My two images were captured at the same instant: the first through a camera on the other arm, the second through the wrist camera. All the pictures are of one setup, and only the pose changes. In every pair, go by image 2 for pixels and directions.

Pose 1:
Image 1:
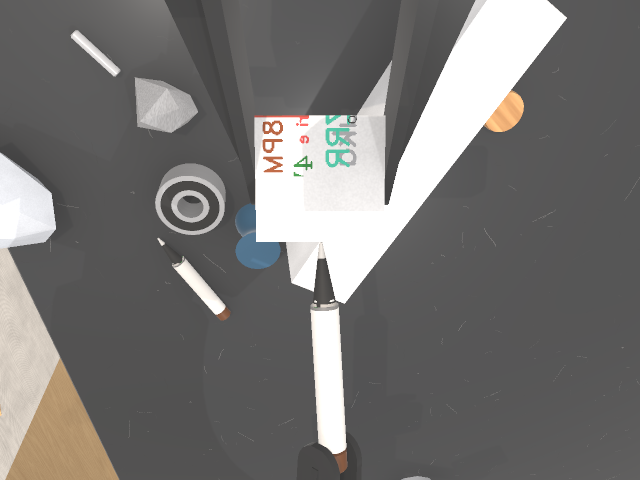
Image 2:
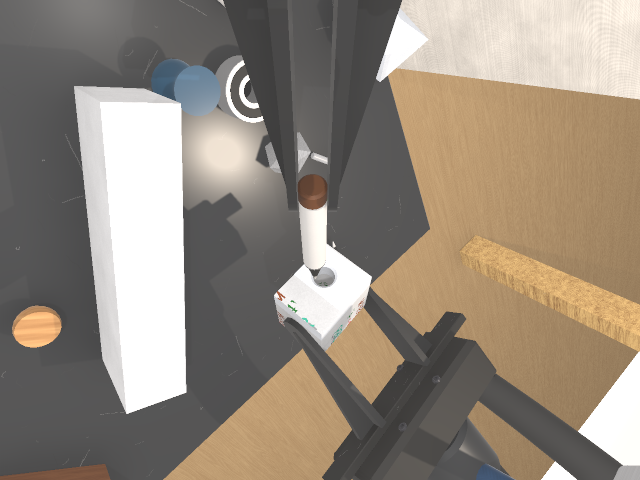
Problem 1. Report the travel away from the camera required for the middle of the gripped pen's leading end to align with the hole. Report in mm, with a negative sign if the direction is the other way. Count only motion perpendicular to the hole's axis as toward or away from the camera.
2.7
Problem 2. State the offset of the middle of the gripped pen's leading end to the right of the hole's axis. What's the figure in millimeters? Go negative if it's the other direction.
-4.6
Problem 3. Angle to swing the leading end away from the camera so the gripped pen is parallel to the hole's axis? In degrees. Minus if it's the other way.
-4

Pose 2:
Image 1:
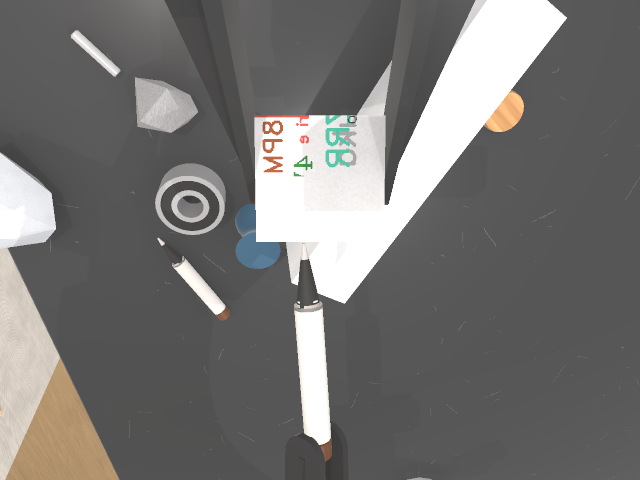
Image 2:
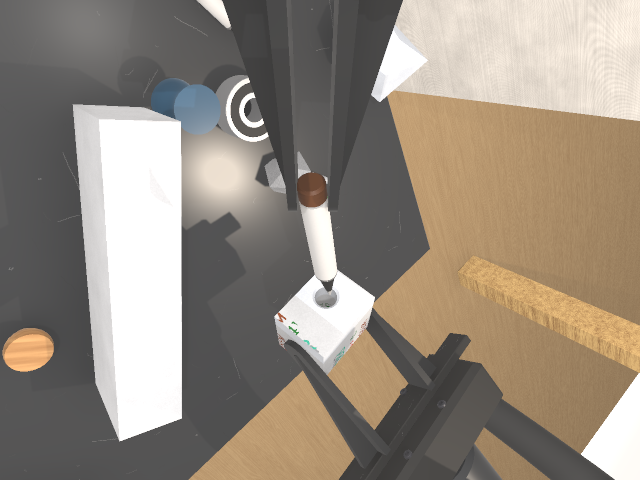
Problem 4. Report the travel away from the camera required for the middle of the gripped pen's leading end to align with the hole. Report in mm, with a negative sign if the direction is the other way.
-0.1
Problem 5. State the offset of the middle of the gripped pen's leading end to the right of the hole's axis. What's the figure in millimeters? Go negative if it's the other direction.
1.8
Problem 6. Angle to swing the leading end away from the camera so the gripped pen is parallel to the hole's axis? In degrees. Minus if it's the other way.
0

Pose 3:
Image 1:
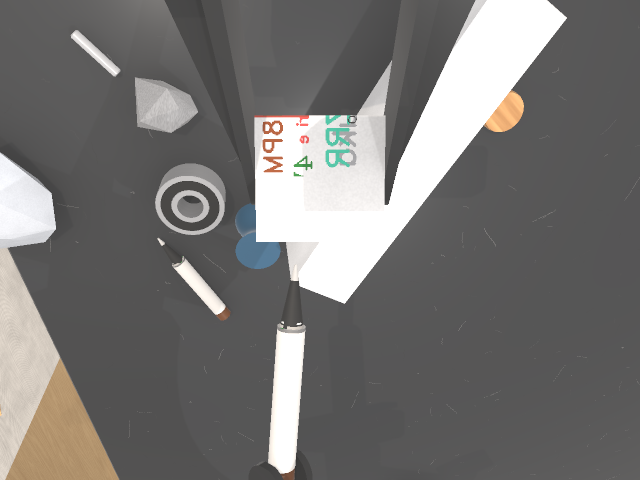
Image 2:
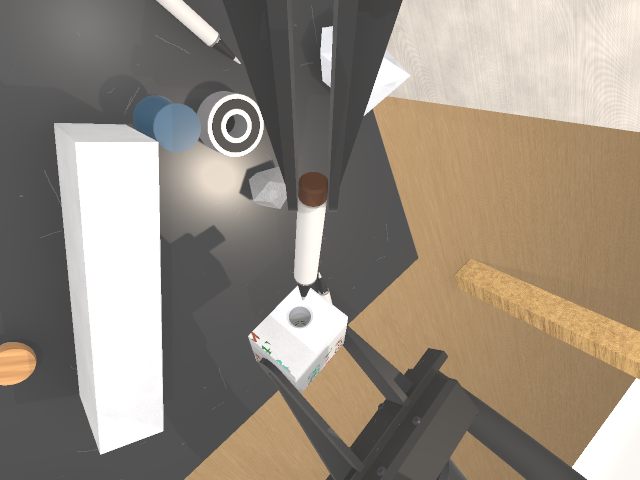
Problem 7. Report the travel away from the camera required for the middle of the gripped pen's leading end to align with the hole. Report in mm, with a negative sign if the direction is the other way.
-3.7
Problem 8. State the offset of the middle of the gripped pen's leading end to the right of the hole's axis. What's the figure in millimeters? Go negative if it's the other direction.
2.2
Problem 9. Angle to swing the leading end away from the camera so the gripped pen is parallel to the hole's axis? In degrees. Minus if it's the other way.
3
